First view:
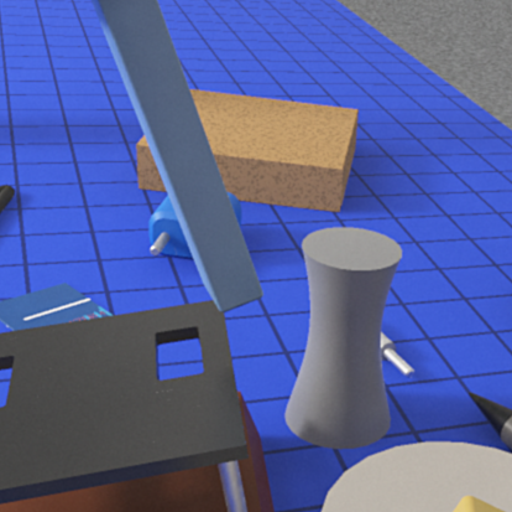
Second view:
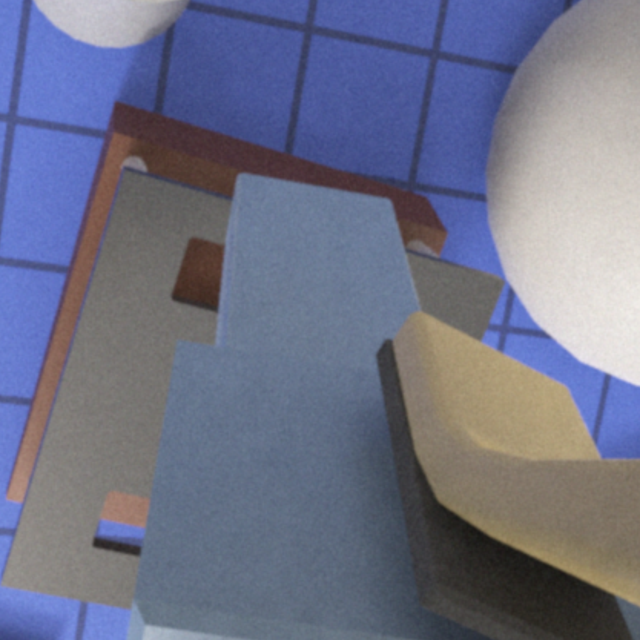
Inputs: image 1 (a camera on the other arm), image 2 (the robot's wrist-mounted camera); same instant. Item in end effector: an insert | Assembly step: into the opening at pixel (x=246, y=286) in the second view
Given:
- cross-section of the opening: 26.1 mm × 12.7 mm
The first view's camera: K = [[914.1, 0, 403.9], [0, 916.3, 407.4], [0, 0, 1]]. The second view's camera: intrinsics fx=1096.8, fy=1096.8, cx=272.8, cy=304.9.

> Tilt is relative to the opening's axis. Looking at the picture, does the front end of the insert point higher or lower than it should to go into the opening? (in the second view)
higher
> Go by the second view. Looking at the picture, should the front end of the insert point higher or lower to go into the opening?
lower
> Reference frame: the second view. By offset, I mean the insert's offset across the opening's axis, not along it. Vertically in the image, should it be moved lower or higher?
Lower
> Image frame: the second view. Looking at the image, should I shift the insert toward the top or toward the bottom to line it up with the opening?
Shift it toward the bottom of the image.
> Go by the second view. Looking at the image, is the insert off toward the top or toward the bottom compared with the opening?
It's off toward the top of the image.
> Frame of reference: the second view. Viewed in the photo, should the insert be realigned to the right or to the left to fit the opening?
Left
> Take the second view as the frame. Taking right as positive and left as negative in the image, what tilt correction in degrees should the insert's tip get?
-10°
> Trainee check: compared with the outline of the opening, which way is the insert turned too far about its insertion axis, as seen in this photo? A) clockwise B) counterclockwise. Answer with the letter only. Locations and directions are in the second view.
B
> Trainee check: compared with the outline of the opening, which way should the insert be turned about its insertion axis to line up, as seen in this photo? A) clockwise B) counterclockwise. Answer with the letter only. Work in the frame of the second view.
A
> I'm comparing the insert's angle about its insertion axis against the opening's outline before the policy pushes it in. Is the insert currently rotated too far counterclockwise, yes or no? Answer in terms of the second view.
Yes.
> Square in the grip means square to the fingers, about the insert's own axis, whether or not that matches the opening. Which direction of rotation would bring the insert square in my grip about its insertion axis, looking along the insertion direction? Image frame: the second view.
Clockwise
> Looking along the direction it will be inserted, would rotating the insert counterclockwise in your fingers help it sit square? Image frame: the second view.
No
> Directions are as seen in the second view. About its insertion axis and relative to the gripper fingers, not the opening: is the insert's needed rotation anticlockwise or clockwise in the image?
clockwise
